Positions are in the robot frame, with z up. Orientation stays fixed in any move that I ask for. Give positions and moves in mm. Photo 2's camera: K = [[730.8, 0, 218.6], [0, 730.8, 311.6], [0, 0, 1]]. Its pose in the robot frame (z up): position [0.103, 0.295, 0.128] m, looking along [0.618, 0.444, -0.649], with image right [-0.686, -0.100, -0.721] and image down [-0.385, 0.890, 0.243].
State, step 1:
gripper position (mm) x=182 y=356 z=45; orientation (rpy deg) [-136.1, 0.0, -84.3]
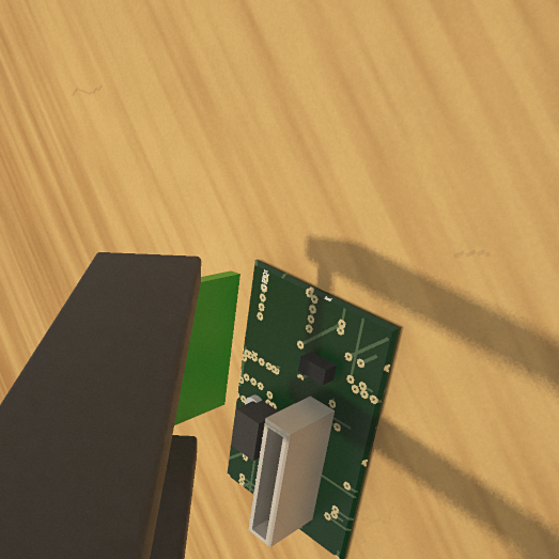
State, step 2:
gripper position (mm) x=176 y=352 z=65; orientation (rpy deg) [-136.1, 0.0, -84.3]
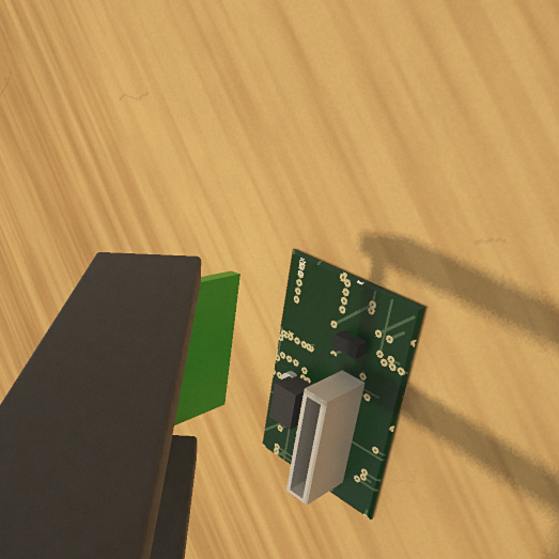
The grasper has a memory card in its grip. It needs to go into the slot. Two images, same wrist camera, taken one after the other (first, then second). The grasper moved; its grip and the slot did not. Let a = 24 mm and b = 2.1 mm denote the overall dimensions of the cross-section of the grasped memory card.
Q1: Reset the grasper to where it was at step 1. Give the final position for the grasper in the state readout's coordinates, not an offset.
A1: x=182 y=356 z=45
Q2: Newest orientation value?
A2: [-136.1, 0.0, -84.3]
